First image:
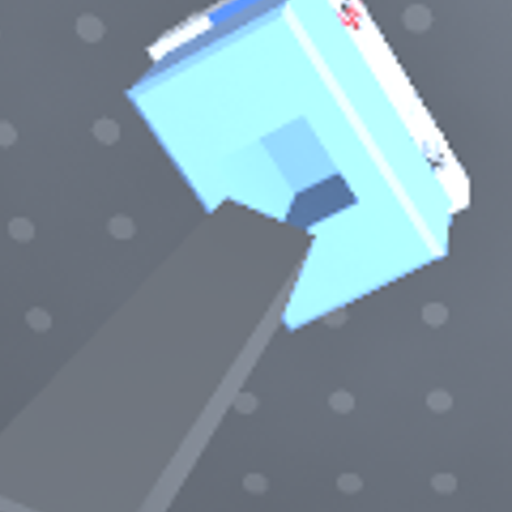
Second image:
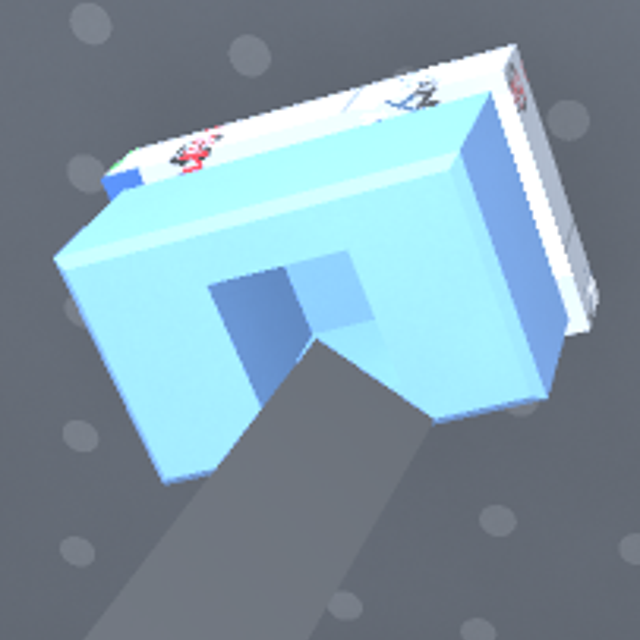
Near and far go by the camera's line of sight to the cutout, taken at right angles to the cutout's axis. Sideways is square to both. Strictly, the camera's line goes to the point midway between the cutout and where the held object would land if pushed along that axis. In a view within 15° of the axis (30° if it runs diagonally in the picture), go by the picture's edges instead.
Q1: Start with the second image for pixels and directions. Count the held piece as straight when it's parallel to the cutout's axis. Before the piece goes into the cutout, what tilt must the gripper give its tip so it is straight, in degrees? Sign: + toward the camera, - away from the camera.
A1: -5°

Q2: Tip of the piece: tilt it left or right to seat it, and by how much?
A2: Left by 4°

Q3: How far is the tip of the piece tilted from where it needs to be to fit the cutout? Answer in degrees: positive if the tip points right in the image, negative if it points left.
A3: +4°

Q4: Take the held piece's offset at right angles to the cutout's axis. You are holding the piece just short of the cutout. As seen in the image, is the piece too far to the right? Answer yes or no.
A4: Yes

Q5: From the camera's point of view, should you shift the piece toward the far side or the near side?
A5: The near side

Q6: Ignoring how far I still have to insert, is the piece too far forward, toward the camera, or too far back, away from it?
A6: It's too far back.

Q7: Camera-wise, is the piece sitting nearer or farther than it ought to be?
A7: farther
